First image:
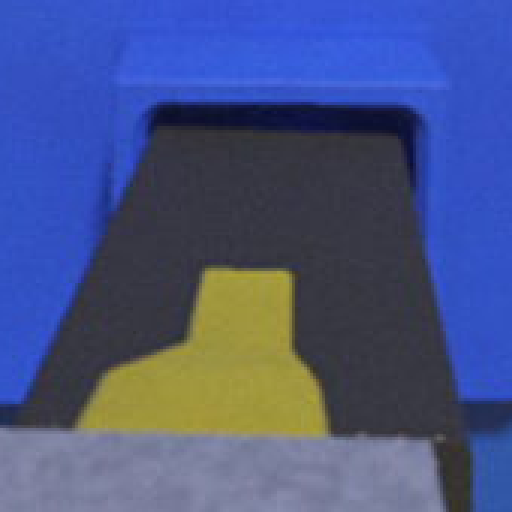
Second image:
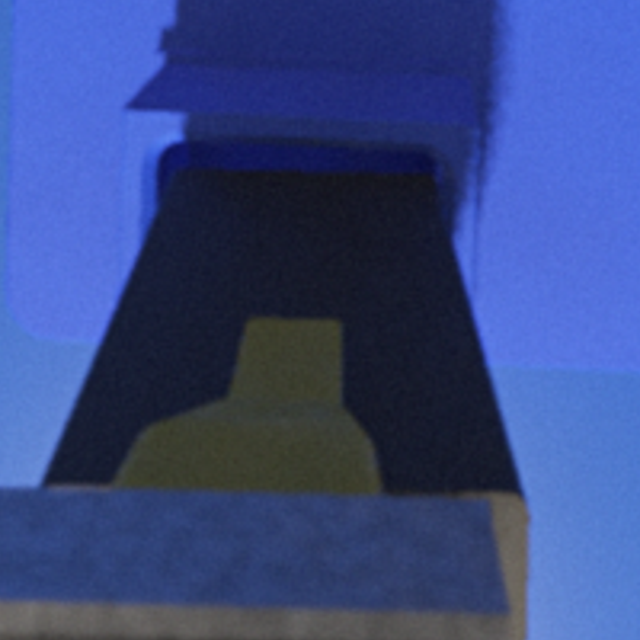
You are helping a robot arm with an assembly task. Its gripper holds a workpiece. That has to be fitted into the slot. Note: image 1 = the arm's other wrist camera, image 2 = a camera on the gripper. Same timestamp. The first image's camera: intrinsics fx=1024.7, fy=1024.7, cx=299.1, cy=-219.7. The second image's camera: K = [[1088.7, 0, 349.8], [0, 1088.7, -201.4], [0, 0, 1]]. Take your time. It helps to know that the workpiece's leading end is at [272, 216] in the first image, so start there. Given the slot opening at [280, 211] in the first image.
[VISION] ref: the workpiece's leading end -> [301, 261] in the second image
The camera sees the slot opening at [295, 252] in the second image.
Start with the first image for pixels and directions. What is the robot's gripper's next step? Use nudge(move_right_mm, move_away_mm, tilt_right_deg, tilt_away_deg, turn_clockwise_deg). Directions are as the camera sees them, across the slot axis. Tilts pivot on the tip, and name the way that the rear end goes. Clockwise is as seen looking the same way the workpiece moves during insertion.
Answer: nudge(1.4, 0.4, 4, 0, 0)
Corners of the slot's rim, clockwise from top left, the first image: [145, 112], [418, 115], [413, 307], [139, 307]
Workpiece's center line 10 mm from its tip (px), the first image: [270, 243]
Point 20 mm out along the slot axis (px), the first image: [284, 266]
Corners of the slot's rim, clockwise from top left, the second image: [153, 143], [443, 156], [438, 363], [148, 347]
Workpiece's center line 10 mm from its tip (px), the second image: [300, 289]
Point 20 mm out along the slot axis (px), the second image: [280, 309]
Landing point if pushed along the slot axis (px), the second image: [303, 254]
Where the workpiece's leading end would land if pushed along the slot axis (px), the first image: [272, 209]

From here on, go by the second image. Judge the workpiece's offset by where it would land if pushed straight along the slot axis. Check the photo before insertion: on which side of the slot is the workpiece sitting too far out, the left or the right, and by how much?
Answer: The right, 1.4 mm

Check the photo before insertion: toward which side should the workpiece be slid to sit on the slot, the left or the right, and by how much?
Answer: The left, 1.4 mm

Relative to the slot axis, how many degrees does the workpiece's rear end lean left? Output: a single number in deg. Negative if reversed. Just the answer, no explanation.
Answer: -4
